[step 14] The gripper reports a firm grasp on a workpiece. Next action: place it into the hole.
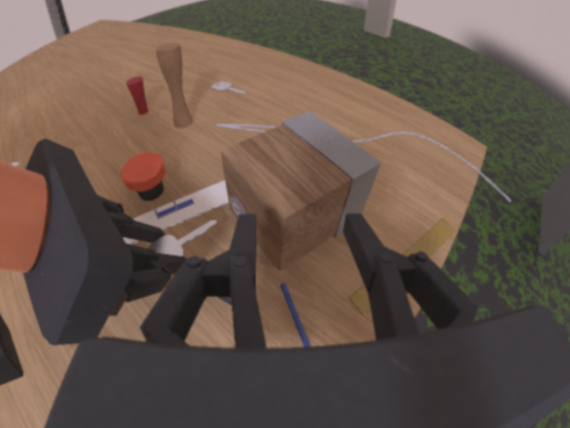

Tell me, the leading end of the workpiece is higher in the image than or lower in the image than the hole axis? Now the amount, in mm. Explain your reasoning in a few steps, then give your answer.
Tip at [216, 221], hole at [236, 209]
Gap along the axis ≈ 18.1 mm
Pushed straight in, it lands at [237, 211]
Its miss has a component of 1.6 px toward the bottom of the picture
Scale that way ≈ 1.31 px/mm
Offset = 1.6 / 1.31 = 1.2 mm
So: Lower, 1.2 mm
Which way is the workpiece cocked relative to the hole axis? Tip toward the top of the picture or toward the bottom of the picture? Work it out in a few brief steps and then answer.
Tip at [216, 221]
30 mm back along its center line: [182, 242]
If it were straight, that would be at [181, 240]
The difference has a component of 1.9 px toward the bottom of the picture
At about 1.37 px/mm, that's 1.9 / 1.37 = 1.4 mm
Its rear end leans asin(1.4 / 30) = 3° that way, so its tip points toward the top of the picture
So: Up
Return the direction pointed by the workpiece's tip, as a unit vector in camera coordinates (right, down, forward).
[0.80, -0.49, 0.35]
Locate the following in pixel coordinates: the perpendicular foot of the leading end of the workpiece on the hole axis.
[216, 220]
